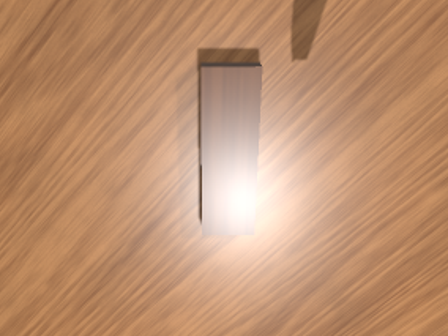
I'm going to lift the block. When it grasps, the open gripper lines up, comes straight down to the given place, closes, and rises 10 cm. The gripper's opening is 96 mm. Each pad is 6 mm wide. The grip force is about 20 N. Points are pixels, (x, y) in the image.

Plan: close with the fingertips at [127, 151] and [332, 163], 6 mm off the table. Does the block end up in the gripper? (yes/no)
yes
